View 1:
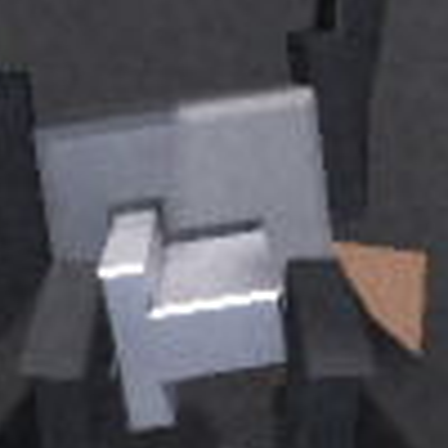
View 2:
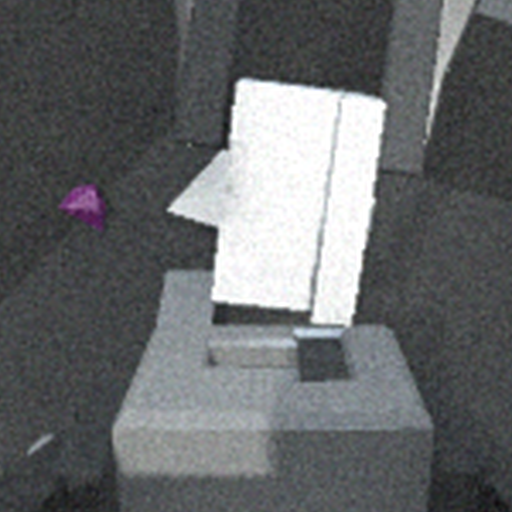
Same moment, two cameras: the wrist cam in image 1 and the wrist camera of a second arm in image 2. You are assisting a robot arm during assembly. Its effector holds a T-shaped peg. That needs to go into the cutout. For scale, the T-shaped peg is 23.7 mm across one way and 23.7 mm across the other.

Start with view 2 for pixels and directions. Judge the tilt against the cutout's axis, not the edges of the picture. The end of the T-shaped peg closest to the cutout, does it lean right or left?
It leans left.

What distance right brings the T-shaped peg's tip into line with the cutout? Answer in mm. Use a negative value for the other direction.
0

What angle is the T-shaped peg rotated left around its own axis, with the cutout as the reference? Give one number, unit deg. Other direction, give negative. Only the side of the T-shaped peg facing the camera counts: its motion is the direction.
-2

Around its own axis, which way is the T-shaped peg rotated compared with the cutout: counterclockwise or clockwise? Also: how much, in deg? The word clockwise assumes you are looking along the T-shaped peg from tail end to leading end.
counterclockwise, 2 deg
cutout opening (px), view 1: (193,268)
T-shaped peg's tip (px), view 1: (198,270)
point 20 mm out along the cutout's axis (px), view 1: (208,296)
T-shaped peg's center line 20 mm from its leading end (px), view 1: (198,303)
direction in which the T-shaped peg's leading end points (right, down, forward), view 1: [0.02, -0.12, 0.99]
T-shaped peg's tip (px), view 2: (278,301)
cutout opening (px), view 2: (277,353)
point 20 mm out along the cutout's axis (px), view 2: (277,250)
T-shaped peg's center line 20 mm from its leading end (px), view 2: (292,193)
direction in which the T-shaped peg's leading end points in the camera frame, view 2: [-0.12, 0.96, 0.25]
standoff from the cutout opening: 11 mm
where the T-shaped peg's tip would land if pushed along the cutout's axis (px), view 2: (278,357)
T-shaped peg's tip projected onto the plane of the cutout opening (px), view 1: (191,256)

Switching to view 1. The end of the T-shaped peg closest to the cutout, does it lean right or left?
It leans right.

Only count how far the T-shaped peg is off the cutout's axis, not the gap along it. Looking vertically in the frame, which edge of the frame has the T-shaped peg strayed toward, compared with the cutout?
The top edge

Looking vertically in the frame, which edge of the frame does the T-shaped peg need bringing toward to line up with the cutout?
The bottom edge
